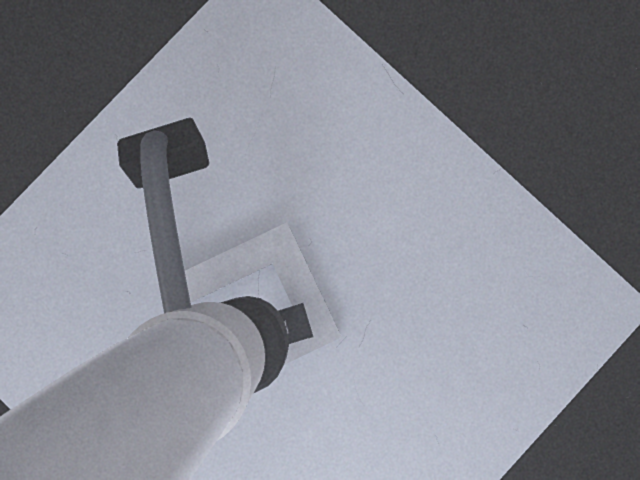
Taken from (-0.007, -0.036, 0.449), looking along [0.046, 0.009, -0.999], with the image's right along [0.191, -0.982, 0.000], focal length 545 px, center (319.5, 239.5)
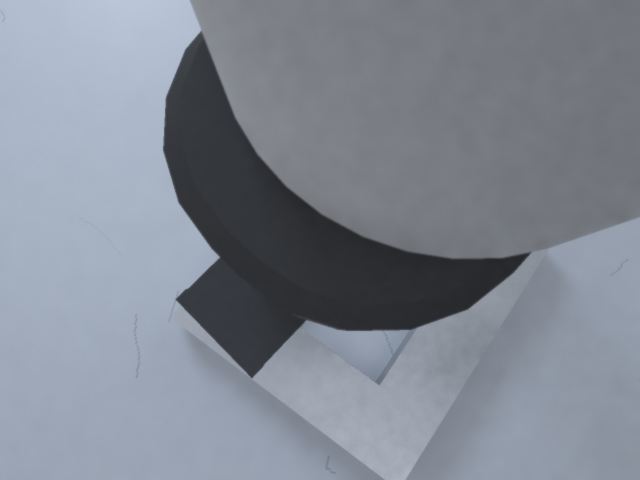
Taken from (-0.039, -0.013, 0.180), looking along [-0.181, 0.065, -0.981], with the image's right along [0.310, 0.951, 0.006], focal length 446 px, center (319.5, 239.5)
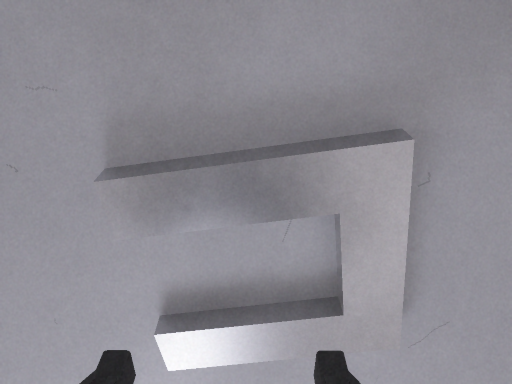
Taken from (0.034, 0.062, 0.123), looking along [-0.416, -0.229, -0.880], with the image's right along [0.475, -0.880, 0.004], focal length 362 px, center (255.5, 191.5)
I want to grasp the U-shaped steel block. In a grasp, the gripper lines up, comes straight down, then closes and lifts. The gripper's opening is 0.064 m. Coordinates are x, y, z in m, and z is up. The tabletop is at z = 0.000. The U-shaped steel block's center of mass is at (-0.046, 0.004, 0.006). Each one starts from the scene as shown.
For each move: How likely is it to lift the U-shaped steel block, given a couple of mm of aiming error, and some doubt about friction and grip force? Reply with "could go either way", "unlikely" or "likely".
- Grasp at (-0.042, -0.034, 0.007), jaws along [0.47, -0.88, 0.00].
could go either way
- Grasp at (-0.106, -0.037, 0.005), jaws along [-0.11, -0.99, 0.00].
unlikely
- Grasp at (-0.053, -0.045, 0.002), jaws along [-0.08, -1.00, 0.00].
likely
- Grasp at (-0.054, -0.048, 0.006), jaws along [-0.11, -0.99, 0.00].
likely
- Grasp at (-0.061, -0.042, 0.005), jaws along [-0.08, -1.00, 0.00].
likely
